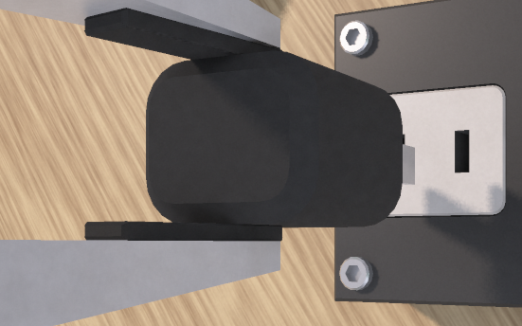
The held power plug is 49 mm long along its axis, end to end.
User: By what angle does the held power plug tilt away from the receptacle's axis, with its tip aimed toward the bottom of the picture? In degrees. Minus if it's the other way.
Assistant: 1
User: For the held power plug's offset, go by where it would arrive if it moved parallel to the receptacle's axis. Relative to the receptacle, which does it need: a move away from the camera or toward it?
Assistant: toward
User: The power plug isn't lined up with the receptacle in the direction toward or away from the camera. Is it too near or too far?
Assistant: Too far
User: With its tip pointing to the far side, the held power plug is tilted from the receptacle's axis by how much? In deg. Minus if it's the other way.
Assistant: 3
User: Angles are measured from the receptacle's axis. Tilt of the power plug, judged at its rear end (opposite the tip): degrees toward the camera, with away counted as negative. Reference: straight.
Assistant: 3°
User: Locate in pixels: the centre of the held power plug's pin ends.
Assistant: [377, 167]
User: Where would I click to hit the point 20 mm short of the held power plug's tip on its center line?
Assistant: [324, 157]
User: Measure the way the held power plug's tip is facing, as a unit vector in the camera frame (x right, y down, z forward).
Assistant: [0.45, 0.00, 0.89]
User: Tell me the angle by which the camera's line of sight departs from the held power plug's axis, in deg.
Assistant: 24°
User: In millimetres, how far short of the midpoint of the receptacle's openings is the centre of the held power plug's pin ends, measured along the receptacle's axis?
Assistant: 12 mm
